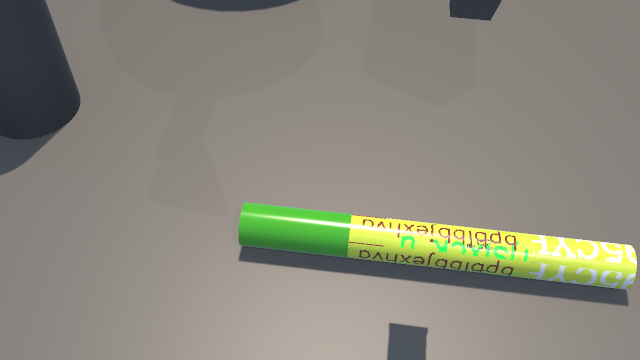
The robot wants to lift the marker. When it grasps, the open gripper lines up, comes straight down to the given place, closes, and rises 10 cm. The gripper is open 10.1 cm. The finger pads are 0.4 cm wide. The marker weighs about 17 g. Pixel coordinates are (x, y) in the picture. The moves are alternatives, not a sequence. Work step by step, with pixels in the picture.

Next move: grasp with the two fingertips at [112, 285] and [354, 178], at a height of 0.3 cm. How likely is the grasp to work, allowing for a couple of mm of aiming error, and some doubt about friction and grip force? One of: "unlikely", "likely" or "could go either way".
Way in: clear.
The fingers overlap it by 1.3 cm from their tips.
They meet a corner or a slope.
That's too steep for friction to hold.
Answer: unlikely

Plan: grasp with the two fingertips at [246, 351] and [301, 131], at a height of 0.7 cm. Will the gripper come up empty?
Way in: clear.
The fingers overlap it by 0.9 cm from their tips.
Width at the pads: 1.5 cm
Once gripped, the pads press on it head-on.
Weight: about 17 g
Center of mass: [430, 244], 5.7 cm horizontally from the middle of where it's gripped
The pads can hold that.
Answer: No.
